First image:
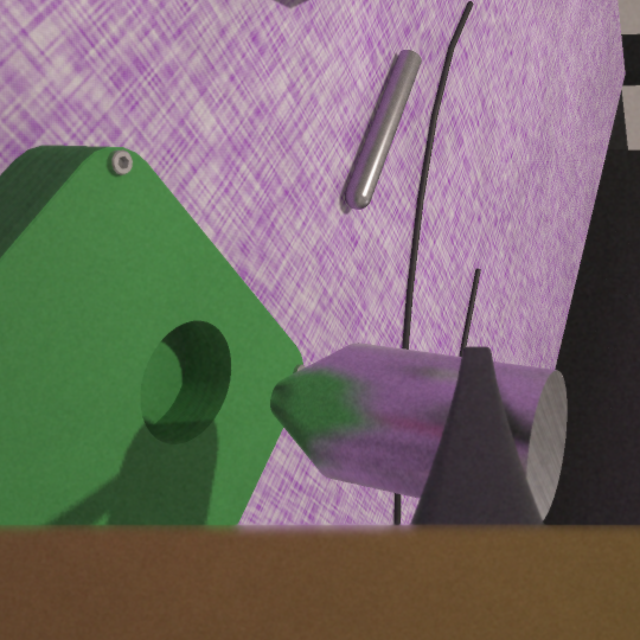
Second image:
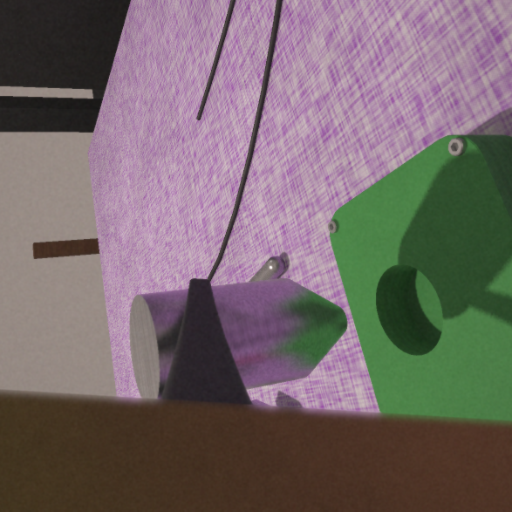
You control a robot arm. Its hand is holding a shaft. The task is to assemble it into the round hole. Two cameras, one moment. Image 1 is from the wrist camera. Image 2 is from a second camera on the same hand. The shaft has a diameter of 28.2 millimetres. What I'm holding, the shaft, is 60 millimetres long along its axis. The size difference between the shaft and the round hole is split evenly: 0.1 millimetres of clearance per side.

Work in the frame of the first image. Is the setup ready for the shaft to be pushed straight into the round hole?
Yes. It's lined up and straight, so slide it straight in.
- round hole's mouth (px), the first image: (189, 381)
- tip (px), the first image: (282, 397)
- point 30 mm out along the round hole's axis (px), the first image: (297, 400)
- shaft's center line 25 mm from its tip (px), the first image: (382, 415)
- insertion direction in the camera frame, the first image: [-0.93, -0.06, 0.36]
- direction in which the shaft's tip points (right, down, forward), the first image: [-0.93, -0.06, 0.36]
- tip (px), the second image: (338, 319)
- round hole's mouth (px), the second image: (406, 309)
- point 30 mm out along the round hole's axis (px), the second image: (327, 321)
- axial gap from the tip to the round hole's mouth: 26.0 mm
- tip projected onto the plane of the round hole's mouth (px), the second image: (406, 309)
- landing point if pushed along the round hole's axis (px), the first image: (189, 381)
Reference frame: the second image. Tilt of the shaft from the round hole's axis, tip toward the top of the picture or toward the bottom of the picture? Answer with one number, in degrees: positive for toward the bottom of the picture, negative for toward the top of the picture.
0
